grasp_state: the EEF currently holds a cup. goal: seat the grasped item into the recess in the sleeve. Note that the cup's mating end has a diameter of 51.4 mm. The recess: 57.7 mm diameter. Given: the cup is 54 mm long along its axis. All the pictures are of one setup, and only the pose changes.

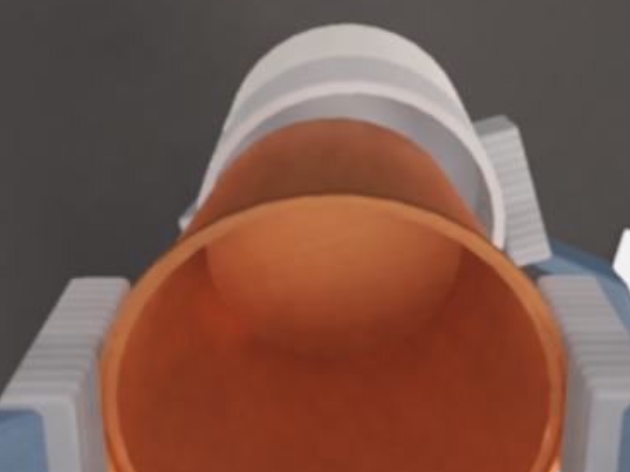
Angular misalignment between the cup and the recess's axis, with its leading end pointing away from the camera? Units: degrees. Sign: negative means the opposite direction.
0
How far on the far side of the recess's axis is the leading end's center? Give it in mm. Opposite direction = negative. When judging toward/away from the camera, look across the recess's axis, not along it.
0.2
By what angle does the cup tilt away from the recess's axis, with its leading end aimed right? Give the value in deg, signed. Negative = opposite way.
0
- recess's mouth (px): [350, 231]

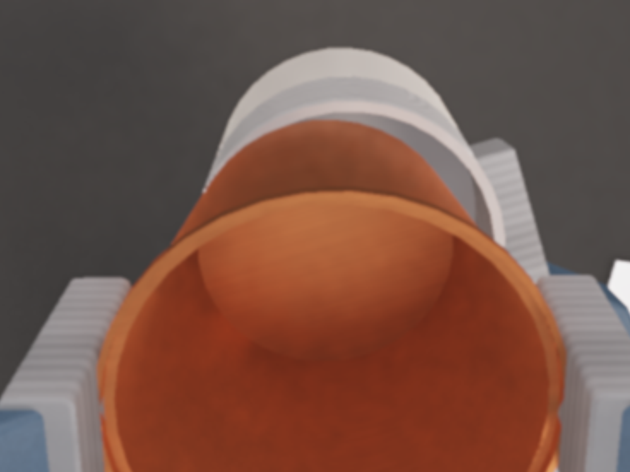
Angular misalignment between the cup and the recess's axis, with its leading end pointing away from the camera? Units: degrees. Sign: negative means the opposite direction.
-2
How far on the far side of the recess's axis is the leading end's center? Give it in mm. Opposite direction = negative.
-2.4
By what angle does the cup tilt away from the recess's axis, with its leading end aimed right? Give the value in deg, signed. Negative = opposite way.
0
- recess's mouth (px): [349, 253]

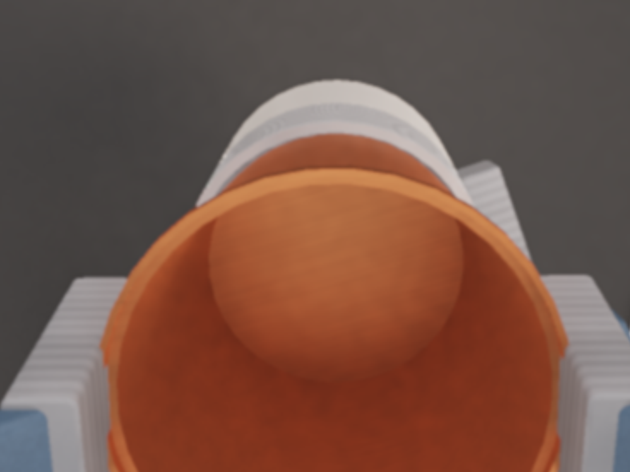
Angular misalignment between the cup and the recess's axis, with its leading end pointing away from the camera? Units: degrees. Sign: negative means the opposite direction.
0
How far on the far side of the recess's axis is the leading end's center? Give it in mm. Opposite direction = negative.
-3.7
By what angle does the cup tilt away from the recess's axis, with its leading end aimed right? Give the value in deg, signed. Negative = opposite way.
0
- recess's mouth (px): [335, 273]

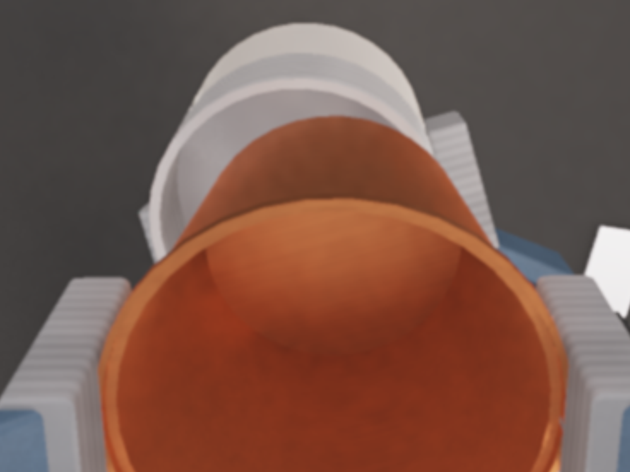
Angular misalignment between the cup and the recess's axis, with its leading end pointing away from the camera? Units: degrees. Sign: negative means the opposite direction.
-1
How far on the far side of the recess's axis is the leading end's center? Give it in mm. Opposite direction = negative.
-1.6
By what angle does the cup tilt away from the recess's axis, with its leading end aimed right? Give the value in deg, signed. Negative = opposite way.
0
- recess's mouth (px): [298, 222]

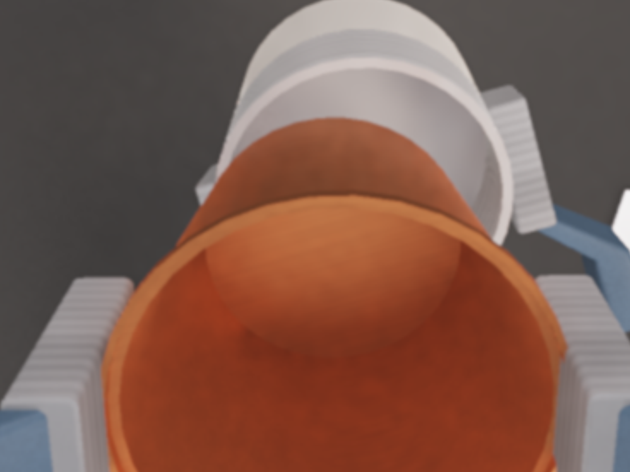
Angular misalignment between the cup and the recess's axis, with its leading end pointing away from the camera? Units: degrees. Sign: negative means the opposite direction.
3
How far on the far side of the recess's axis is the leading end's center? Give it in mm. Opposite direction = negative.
2.8
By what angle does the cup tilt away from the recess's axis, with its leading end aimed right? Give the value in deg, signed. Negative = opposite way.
-1
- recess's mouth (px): [364, 200]
